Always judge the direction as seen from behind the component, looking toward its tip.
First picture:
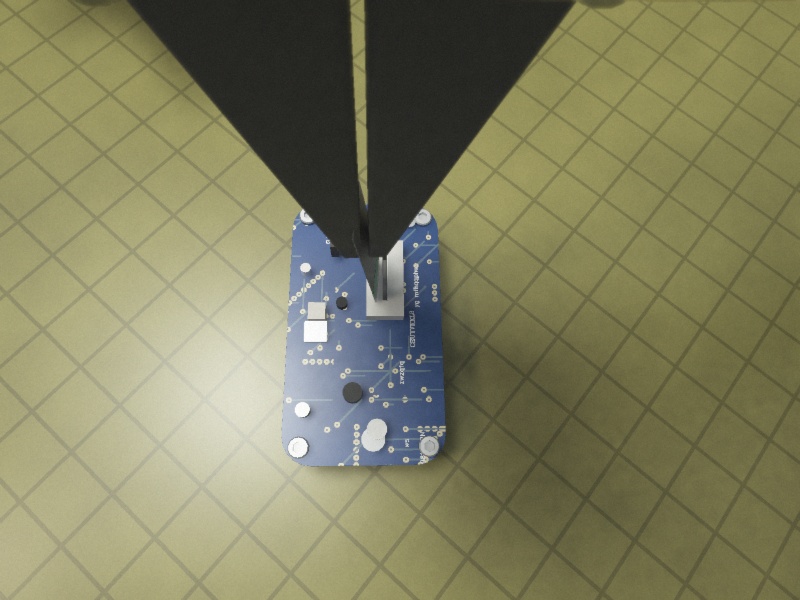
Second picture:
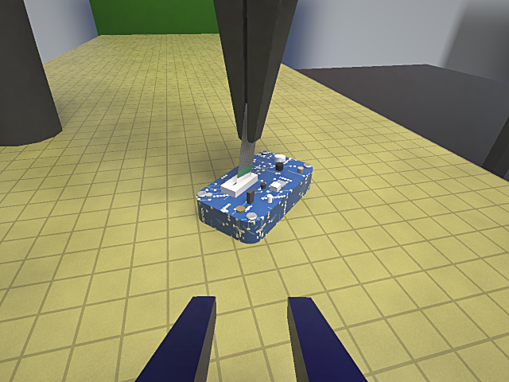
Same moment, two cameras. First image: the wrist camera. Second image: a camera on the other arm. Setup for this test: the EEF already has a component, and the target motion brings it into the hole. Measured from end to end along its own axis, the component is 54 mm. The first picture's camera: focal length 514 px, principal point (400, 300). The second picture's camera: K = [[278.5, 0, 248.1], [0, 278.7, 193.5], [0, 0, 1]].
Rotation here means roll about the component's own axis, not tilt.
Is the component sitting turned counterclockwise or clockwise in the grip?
Clockwise
